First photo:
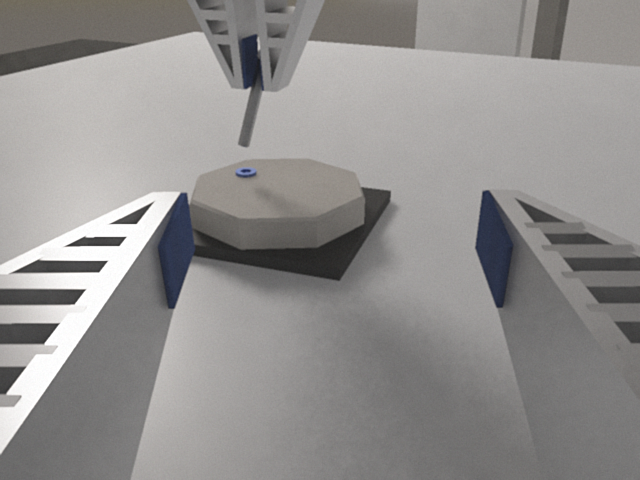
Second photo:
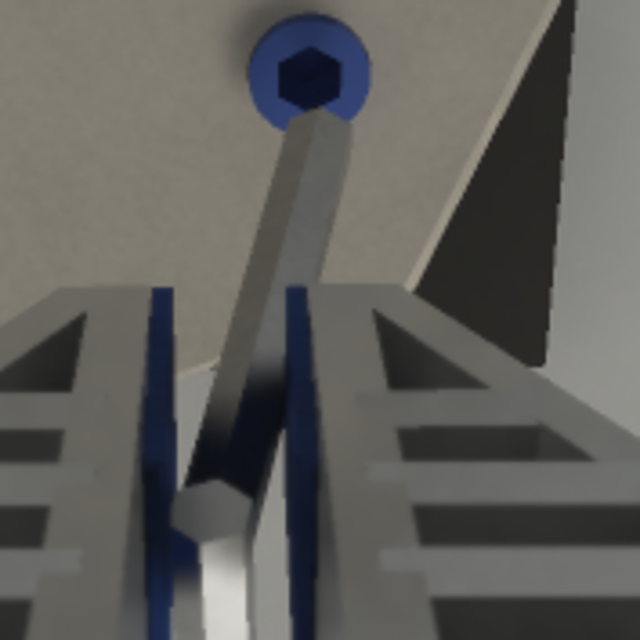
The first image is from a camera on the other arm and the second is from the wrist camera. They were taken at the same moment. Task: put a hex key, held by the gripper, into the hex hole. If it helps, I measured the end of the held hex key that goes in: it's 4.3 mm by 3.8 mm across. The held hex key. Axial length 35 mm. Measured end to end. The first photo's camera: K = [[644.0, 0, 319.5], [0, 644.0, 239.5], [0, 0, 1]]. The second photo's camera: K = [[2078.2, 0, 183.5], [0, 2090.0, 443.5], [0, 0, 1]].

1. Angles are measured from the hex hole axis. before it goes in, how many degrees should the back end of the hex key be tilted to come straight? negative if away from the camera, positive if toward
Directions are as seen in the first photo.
+7.4°

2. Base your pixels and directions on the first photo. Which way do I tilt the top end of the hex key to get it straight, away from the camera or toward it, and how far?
Toward the camera, 7.4 degrees

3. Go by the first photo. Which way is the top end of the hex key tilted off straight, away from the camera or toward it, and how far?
Away from the camera, 7.4 degrees

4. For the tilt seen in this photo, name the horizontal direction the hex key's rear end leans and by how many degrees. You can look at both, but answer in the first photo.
Right, 16.1°
